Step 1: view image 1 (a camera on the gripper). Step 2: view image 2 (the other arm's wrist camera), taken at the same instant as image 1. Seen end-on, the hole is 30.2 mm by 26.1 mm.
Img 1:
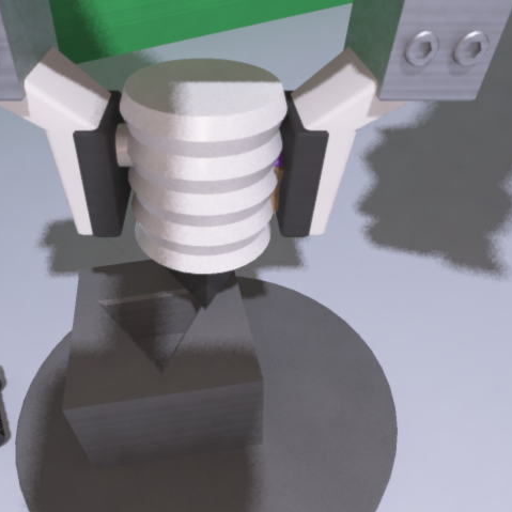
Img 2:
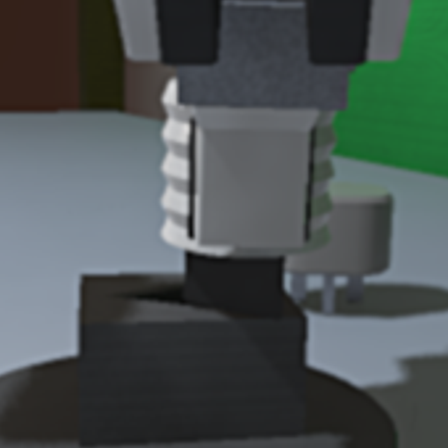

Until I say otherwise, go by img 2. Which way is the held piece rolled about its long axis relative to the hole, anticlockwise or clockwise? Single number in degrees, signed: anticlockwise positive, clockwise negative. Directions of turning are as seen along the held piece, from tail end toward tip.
-2
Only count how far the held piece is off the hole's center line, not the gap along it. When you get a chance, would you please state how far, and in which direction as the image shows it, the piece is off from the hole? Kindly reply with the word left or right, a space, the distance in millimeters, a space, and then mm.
right 14.1 mm
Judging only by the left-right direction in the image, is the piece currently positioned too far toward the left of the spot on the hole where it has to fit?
No
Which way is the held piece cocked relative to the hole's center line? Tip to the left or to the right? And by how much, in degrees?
left, 1°
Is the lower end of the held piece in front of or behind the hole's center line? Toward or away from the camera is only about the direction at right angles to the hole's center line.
in front
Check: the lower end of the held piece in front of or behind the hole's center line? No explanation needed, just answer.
in front
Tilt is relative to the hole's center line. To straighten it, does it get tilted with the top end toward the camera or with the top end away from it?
Top away
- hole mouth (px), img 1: x=158, y=316
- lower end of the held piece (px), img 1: x=202, y=276
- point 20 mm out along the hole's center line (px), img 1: x=144, y=256
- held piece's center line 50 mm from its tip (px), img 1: x=203, y=87
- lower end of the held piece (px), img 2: x=244, y=302
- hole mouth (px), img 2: x=185, y=294
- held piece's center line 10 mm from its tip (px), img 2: x=245, y=261
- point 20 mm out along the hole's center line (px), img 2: x=186, y=213
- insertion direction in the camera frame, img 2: [-0.02, 0.98, 0.19]
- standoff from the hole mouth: 1.2 mm
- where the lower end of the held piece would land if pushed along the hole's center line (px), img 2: x=244, y=307
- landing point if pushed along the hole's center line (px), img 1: x=202, y=279
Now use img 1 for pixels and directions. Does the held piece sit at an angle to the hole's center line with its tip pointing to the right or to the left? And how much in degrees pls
left, 5°
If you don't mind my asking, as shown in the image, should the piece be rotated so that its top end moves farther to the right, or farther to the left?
Its top end should move 5° farther to the left.
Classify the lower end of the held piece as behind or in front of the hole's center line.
behind
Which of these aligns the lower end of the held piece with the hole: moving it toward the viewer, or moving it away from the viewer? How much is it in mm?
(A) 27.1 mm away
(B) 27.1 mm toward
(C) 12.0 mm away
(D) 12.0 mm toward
D
